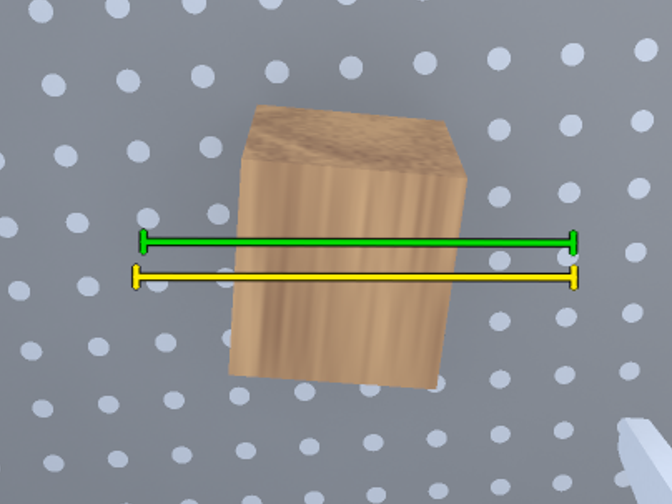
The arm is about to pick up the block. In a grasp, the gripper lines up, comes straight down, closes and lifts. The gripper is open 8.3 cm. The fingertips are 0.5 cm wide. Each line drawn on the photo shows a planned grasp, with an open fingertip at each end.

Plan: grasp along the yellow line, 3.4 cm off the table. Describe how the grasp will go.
It's held firmly, and lifts cleanly.
